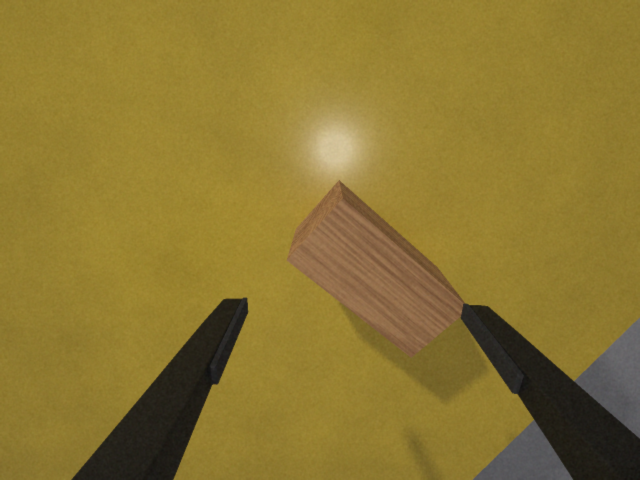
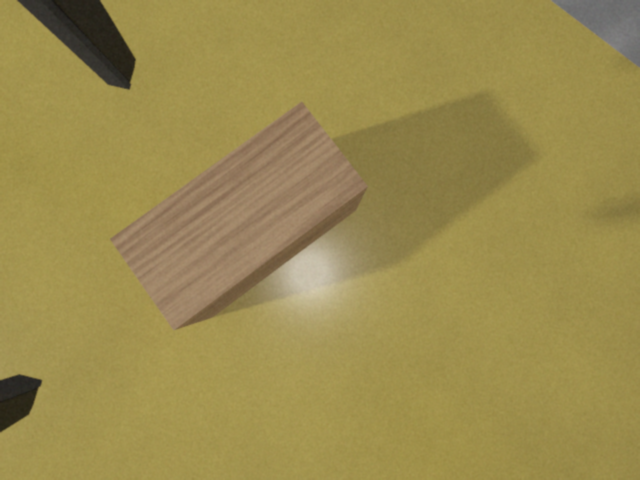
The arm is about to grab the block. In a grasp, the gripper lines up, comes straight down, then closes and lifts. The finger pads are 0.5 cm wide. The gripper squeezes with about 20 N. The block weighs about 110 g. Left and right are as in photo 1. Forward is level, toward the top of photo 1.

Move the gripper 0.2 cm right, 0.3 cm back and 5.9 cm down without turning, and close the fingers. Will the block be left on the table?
Yes

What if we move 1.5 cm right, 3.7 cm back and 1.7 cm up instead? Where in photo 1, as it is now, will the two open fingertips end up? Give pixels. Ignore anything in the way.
(293, 440) and (515, 447)

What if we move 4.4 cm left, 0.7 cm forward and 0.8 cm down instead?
(122, 272) and (321, 277)

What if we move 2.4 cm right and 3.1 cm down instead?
(325, 265) and (492, 269)

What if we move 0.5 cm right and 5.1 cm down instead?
(284, 247) and (429, 250)

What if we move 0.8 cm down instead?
(253, 292) and (451, 297)

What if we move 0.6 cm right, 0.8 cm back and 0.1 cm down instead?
(269, 325) and (475, 330)

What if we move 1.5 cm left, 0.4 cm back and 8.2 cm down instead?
(256, 234) and (376, 237)

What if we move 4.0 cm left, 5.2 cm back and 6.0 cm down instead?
(206, 330) and (329, 333)
